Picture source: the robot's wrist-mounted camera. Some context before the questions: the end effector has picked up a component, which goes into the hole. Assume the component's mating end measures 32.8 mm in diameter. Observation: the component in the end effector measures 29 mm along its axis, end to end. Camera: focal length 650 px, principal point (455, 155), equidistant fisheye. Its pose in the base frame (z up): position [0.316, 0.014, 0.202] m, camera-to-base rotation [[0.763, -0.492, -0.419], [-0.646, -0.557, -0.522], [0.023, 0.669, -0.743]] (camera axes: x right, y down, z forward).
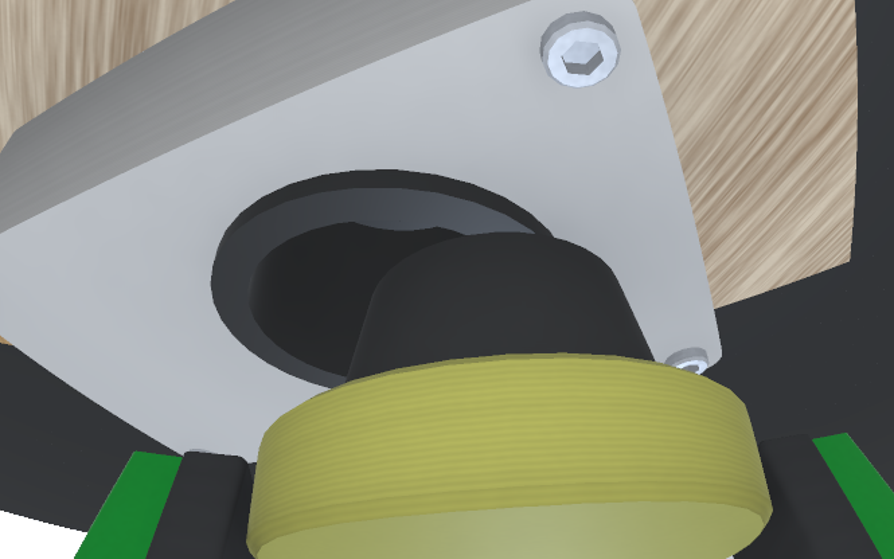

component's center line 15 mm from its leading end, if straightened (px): (505, 439)
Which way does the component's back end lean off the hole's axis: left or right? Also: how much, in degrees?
0°
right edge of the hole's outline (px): (533, 313)
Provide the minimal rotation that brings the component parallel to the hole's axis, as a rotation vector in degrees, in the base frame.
[0, 0, 0]
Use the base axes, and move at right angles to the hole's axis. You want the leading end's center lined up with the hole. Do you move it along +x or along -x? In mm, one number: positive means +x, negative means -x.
-10.9
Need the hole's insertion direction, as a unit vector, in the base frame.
[0.00, 0.00, -1.00]
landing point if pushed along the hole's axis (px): (495, 300)
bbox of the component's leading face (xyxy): [371, 232, 620, 374]
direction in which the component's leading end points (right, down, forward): [-0.02, -0.67, 0.75]
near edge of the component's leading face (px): (504, 232)
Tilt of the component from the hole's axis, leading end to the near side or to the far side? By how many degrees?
0°
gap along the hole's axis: 1.9 mm
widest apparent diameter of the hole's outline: 286 px
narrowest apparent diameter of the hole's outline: 161 px
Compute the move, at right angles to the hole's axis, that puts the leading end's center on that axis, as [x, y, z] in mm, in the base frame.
[-10.9, 5.6, 0.0]
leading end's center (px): (496, 314)
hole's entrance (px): (390, 316)
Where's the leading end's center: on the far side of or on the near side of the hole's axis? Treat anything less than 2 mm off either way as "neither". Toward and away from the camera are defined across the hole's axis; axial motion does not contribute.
near side
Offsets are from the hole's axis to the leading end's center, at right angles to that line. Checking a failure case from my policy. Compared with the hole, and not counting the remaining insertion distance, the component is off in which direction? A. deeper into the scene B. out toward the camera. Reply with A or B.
B
